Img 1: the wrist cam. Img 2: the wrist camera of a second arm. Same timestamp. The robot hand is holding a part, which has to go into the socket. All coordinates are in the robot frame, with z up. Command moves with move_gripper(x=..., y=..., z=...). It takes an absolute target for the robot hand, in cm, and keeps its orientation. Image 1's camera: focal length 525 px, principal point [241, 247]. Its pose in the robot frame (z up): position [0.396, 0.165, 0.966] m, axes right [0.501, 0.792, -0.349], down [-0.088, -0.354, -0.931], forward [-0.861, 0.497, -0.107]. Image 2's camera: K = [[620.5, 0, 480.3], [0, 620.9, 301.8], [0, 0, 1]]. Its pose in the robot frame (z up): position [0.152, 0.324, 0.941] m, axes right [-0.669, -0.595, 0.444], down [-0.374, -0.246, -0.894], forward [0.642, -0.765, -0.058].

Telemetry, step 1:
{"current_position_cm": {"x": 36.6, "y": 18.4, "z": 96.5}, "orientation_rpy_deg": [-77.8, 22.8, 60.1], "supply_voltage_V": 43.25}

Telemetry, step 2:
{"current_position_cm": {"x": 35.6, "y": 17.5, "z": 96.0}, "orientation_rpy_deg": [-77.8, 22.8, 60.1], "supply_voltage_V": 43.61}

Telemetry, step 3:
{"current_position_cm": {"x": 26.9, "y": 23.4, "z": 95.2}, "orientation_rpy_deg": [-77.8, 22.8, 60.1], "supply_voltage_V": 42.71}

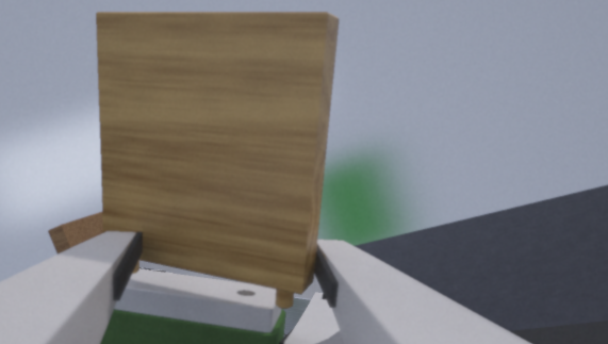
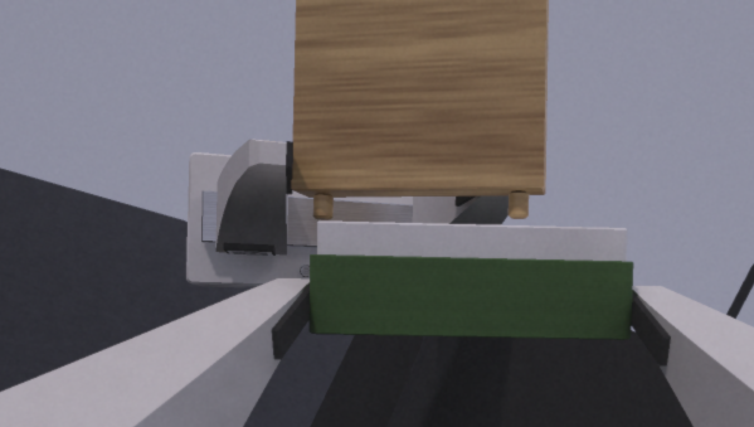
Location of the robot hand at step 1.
{"x": 36.6, "y": 18.4, "z": 96.5}

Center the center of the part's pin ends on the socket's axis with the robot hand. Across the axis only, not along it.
move_gripper(x=25.6, y=23.1, z=95.8)
